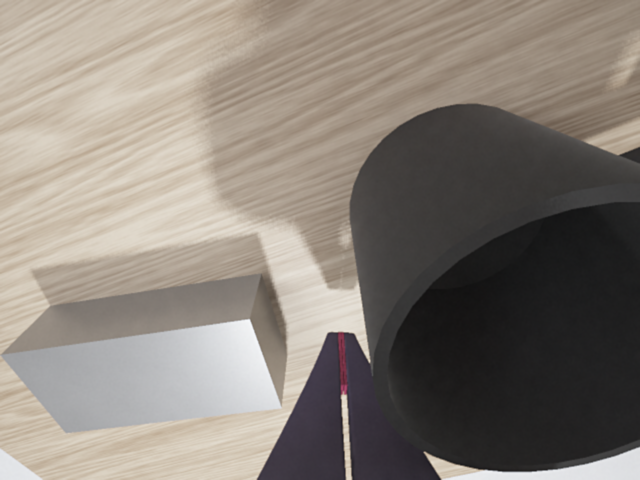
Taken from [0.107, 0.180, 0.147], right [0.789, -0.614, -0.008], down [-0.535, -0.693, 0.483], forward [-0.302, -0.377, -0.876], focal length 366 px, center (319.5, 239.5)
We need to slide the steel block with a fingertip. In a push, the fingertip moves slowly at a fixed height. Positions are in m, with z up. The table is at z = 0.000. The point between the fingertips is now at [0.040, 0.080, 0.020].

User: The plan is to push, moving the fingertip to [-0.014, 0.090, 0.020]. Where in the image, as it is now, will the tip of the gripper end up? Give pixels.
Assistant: [240, 373]

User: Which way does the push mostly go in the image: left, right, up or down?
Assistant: left

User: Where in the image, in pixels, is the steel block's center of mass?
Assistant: [161, 355]

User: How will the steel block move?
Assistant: It slides, and turns clockwise by about 10° (seen from above).
